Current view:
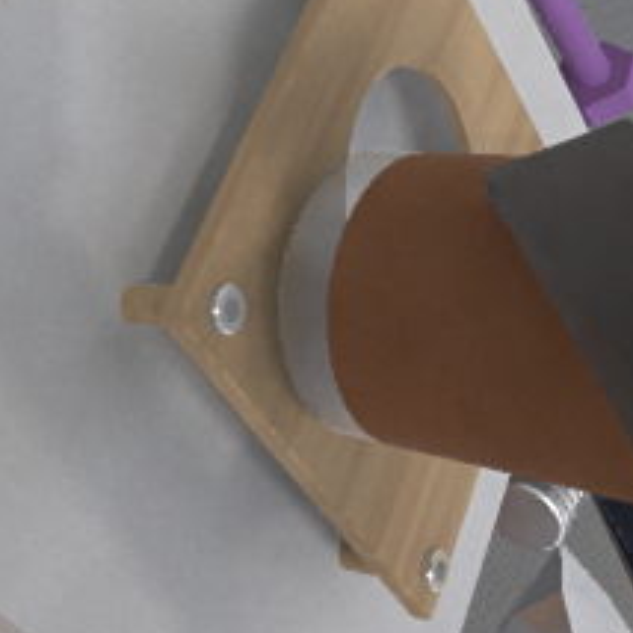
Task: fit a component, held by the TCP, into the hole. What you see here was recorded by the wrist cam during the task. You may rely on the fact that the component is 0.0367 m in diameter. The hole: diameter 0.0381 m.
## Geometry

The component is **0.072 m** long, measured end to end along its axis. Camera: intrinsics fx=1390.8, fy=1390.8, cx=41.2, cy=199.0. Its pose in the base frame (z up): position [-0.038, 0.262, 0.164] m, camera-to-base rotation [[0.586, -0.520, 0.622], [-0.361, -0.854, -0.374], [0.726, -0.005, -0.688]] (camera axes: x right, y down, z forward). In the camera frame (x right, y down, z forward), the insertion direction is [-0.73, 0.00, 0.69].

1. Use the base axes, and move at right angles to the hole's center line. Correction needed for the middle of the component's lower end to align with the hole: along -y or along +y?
-y
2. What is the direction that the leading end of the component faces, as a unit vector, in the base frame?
[0.13, 0.01, -0.99]
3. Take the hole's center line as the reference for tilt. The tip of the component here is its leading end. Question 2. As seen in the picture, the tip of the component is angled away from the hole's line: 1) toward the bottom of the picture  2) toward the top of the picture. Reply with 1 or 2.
2
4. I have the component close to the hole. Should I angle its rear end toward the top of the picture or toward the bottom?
Top
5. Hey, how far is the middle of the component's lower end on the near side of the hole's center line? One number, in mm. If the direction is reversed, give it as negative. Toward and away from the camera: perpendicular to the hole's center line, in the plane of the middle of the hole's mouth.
22.6
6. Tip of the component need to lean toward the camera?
Yes
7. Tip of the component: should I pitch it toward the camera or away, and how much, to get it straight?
Toward, 6°
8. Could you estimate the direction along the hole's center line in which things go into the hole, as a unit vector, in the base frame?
[0.00, 0.00, -1.00]
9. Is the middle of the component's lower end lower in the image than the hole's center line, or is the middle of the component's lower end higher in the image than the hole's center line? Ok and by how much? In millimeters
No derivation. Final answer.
12.8 mm lower
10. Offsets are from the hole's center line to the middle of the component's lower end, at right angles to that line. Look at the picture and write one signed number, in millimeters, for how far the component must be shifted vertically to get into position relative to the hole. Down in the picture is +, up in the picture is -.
-12.8 mm
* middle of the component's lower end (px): (360, 291)
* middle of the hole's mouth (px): (423, 197)
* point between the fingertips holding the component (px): (598, 306)
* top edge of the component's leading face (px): (369, 164)
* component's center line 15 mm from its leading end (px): (462, 305)
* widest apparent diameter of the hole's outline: 266 px
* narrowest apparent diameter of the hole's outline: 131 px
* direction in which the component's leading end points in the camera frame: [-0.65, -0.07, 0.76]
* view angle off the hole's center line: 62°
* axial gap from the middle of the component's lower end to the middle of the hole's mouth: 3.3 mm
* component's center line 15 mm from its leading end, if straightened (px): (469, 296)
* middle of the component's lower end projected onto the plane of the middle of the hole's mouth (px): (338, 290)
